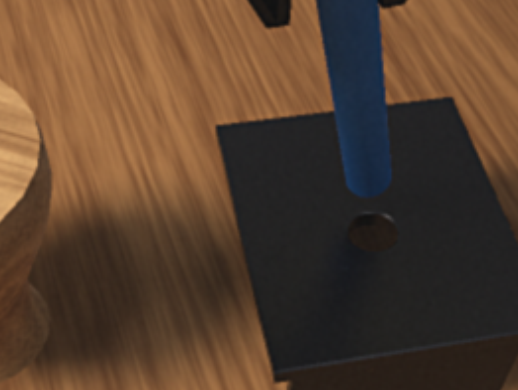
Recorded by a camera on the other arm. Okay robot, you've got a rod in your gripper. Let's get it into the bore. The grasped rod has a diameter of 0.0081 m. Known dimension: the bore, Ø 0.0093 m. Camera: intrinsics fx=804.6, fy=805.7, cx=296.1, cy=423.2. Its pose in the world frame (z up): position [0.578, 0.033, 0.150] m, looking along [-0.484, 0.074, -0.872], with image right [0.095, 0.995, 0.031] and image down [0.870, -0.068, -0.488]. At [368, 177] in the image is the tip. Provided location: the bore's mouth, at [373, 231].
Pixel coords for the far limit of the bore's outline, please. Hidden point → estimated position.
[375, 212]

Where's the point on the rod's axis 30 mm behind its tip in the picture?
[354, 59]

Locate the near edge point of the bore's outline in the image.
[370, 250]

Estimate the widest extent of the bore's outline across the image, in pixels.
50 px

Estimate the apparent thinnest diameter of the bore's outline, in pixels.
38 px

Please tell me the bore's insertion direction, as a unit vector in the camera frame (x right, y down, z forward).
[-0.03, 0.49, 0.87]

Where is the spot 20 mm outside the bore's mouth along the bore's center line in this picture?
[387, 145]

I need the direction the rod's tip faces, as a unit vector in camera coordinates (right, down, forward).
[0.15, 0.27, 0.95]

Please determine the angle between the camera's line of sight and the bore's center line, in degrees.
43°

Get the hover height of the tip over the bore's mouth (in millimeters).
8.1 mm

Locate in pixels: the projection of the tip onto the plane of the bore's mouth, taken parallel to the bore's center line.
[363, 209]

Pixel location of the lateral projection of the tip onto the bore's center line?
[378, 199]

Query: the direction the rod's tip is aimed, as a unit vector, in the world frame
[-0.21, 0.20, -0.96]

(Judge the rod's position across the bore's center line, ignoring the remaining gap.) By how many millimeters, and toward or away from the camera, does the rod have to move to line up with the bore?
4.9 mm toward the camera.

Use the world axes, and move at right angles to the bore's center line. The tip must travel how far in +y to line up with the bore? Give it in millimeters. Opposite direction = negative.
1.0

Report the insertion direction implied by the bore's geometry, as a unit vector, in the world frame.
[0.00, 0.00, -1.00]

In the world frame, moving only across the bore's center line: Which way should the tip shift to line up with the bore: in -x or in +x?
+x

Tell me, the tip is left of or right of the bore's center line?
Left

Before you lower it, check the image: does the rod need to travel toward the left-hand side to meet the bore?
No

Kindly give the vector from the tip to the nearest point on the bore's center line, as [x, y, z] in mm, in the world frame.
[5.4, 1.0, 0.0]

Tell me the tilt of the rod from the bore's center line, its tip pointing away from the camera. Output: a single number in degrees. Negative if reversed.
15

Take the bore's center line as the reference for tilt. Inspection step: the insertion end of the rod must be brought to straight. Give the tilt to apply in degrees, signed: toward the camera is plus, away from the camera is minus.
15°
